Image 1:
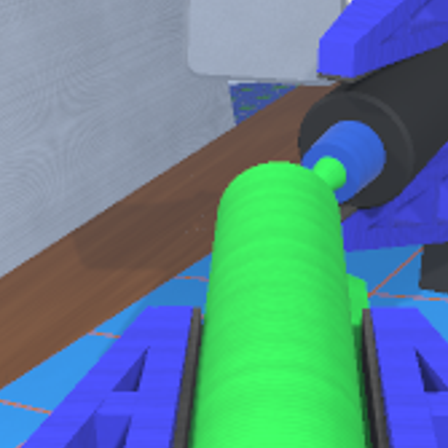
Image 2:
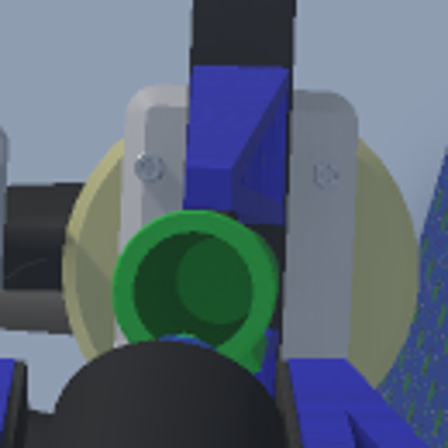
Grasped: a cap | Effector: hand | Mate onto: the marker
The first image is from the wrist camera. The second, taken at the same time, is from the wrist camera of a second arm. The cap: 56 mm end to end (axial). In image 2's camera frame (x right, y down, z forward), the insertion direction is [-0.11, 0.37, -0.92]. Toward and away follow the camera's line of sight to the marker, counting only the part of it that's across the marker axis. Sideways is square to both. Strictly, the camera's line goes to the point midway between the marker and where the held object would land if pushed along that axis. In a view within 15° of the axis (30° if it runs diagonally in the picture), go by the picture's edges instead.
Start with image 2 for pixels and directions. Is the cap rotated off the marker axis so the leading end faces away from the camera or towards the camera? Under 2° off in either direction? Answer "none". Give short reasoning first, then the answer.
Leading end at (192, 291)
50 mm back along its center line: (220, 279)
If it were straight, that would be at (228, 102)
The difference has a component of 160.6 px away from the camera
At about 7.63 px/mm, that's 160.6 / 7.63 = 21.0 mm
Its back end leans asin(21.0 / 50) = 25° that way, so its leading end points towards the camera
=> towards
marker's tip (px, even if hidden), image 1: (313, 188)
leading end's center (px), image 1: (278, 217)
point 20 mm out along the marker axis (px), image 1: (239, 255)
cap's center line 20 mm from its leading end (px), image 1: (278, 302)
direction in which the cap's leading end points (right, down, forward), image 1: [0.00, -0.37, 0.93]
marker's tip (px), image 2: (185, 348)
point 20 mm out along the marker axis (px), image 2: (205, 243)
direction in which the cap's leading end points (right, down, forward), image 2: [-0.10, -0.06, -0.99]
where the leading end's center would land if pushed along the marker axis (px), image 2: (182, 348)
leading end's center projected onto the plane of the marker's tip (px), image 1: (313, 186)
